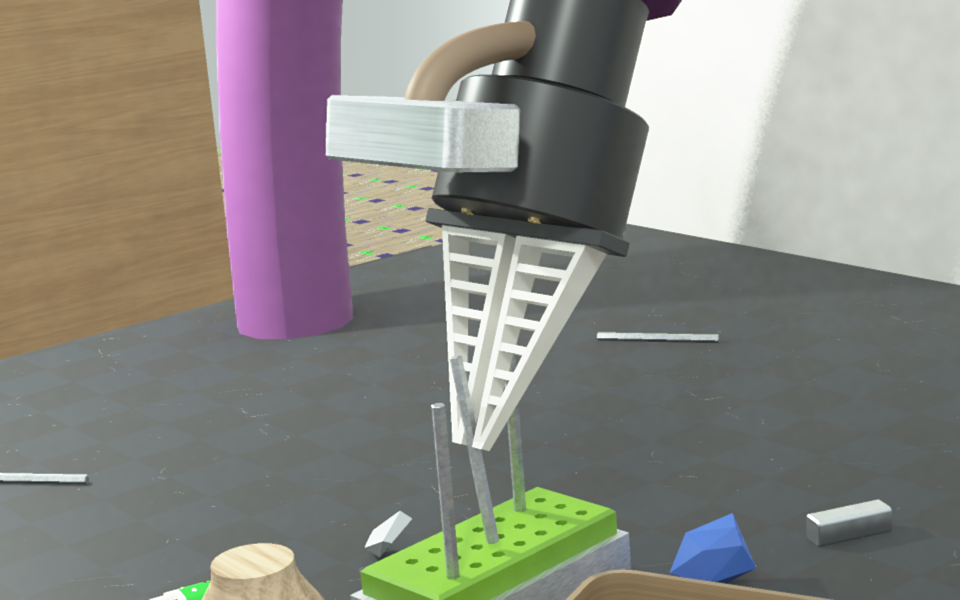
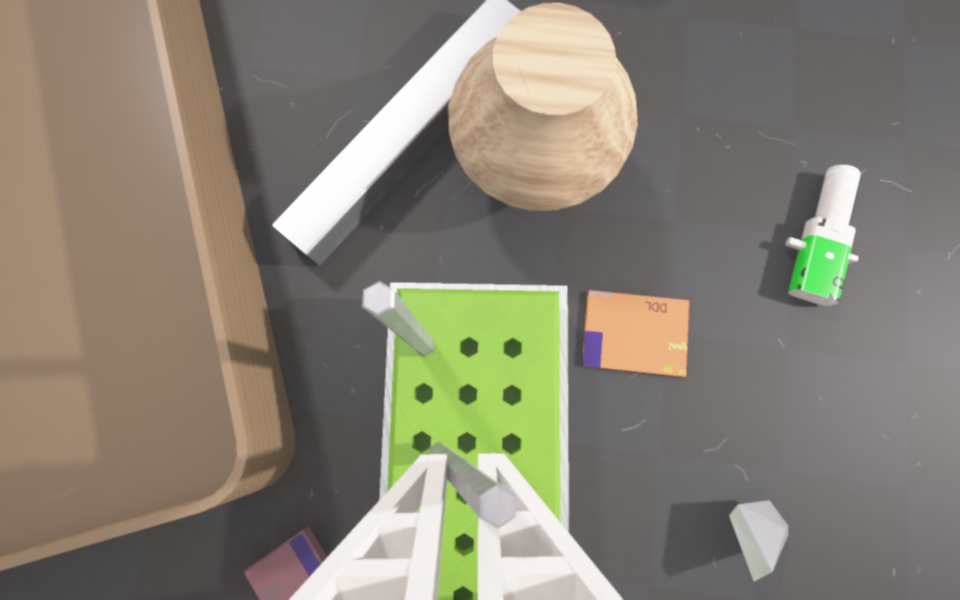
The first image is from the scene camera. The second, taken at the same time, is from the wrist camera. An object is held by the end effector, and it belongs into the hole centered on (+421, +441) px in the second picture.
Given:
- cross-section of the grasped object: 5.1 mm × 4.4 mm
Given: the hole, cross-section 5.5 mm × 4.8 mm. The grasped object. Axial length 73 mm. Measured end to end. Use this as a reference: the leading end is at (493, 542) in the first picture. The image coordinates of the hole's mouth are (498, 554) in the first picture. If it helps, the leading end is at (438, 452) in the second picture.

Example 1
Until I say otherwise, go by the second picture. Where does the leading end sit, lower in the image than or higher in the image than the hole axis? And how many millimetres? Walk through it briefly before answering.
Leading end at (438, 452), hole at (421, 441)
Gap along the axis ≈ 2.9 mm
Pushed straight in, it lands at (439, 451)
Its miss has a component of 9.4 px down in the image
Scale that way ≈ 4.15 px/mm
Offset = 9.4 / 4.15 = 2.3 mm
Final answer: 2.3 mm lower

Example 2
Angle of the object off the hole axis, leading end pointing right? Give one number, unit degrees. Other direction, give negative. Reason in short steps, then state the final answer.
Leading end at (438, 452)
50 mm back along its center line: (469, 480)
If it were straight, that would be at (413, 477)
The difference has a component of 55.5 px right
At about 6.33 px/mm, that's 55.5 / 6.33 = 8.8 mm
Its tail end leans asin(8.8 / 50) = 10° that way, so its leading end points left
Final answer: -10

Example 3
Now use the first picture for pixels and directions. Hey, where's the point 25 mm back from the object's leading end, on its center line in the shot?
(480, 479)

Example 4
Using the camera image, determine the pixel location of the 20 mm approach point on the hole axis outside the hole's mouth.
(494, 505)

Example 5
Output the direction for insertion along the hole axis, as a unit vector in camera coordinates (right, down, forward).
[0.08, 0.96, 0.27]

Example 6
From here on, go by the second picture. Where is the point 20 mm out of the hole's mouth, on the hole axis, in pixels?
(411, 447)

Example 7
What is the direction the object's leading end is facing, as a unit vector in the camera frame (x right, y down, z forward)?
[-0.17, 0.17, 0.97]

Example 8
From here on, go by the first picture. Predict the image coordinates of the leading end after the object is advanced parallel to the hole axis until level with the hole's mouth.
(493, 549)

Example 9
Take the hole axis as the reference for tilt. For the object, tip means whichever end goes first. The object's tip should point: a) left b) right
a

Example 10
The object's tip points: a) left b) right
b
